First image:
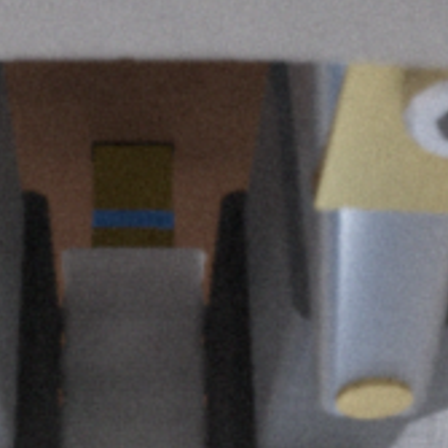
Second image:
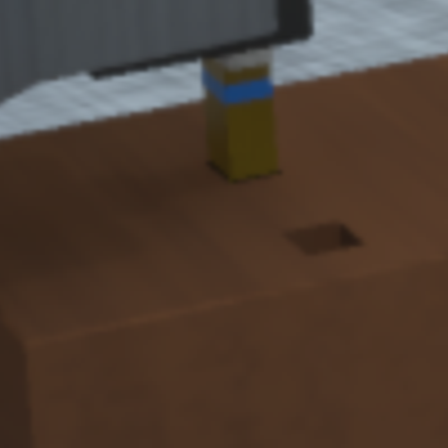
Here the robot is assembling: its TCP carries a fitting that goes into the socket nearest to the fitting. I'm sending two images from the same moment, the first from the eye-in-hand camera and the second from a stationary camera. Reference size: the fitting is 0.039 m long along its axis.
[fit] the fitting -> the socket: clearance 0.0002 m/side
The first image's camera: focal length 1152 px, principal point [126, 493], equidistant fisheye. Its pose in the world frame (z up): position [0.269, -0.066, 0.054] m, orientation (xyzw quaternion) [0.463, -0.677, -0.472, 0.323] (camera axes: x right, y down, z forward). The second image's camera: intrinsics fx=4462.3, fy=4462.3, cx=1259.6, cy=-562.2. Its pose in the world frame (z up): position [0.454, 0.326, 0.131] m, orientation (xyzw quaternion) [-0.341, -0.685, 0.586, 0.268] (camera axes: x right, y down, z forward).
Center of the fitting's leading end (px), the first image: [132, 159]
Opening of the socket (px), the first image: [132, 157]
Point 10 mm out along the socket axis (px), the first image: [132, 239]
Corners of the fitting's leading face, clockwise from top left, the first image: [93, 144], [172, 144], [170, 173], [94, 173]
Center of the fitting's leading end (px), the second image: [243, 166]
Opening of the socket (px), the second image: [243, 167]
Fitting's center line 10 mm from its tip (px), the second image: [236, 72]
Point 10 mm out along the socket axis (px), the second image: [236, 73]
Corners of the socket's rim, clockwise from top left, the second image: [205, 161], [256, 151], [281, 173], [230, 184]
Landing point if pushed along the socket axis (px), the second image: [243, 167]
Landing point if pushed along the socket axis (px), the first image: [132, 157]
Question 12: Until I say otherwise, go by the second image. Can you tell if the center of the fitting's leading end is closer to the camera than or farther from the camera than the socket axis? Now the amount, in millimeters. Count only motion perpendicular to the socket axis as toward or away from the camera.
0.0 mm
